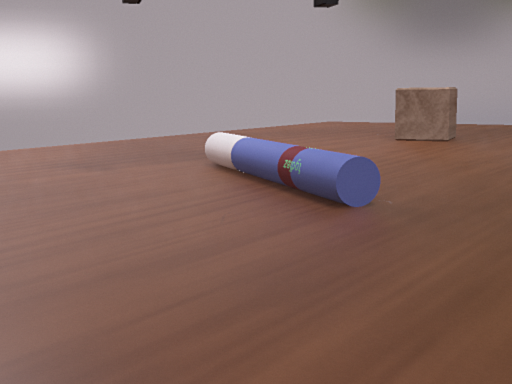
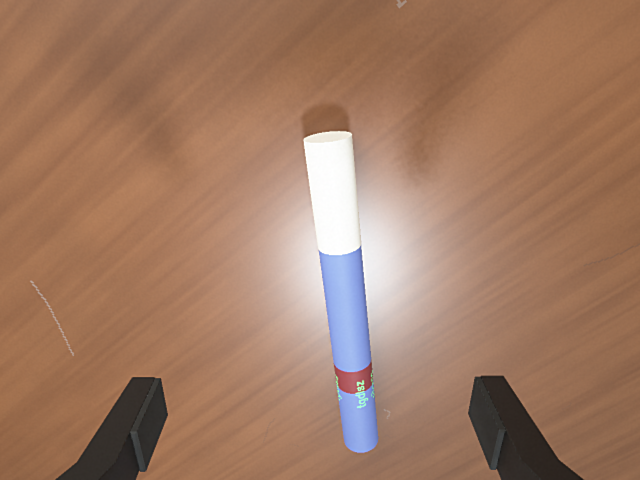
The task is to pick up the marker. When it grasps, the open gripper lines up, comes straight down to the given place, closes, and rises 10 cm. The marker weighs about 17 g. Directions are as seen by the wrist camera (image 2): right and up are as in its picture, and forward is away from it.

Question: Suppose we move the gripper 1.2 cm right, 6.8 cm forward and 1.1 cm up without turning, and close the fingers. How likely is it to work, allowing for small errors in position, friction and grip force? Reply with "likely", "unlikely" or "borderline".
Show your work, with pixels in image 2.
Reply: Open fingertips: (252, 308) and (442, 307)
Their height above the table: 0.7 cm
Way in: clear.
The fingers overlap it by 0.9 cm from their tips.
Width at the pads: 1.6 cm
Once gripped, the pads press on it head-on.
Weight: about 17 g
Center of mass: (346, 311), 0.1 cm horizontally from the middle of where it's gripped
The pads can hold that.
Answer: likely
